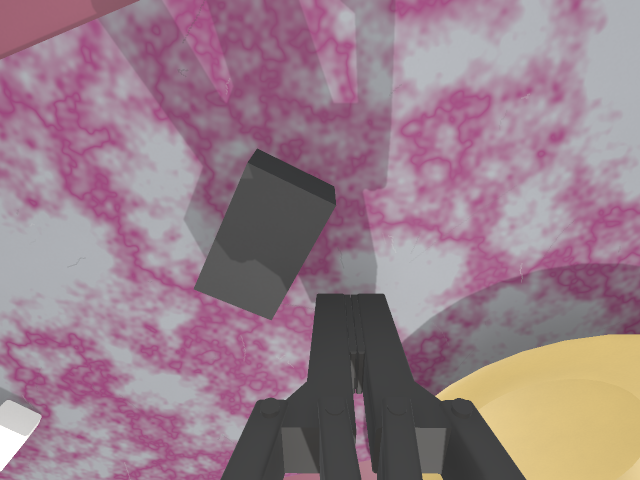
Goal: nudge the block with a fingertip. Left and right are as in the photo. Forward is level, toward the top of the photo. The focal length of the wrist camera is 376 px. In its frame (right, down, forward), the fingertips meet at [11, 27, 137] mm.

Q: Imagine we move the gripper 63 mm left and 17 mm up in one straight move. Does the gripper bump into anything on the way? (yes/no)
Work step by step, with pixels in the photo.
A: Path of the gripper's tip: [349, 312] to [158, 345]
Height above the table: 8 mm to 25 mm
After 13 mm, a finger hits the block at [276, 311].
Answer: yes
